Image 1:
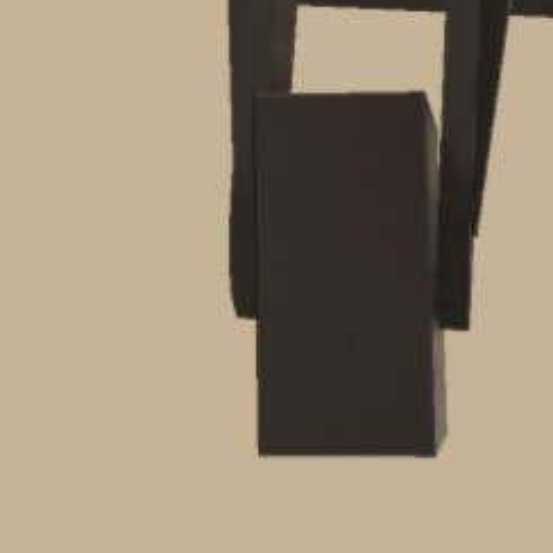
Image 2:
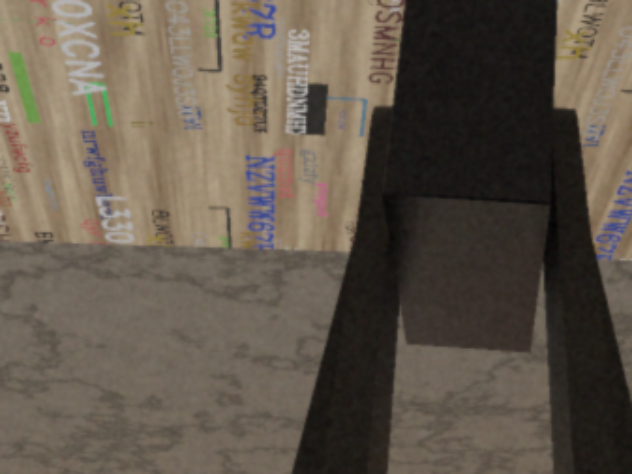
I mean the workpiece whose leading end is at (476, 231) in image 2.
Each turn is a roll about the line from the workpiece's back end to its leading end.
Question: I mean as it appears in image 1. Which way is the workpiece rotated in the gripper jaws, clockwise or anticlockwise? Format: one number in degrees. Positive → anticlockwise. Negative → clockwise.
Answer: 3
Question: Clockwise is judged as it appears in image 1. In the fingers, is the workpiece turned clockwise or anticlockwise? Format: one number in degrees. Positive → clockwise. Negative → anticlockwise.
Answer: -3
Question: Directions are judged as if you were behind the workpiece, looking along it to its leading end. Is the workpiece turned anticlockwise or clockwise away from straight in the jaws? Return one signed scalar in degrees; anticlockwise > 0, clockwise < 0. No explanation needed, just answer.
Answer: -3
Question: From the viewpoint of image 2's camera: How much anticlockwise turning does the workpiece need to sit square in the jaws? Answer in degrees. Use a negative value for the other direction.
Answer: 3
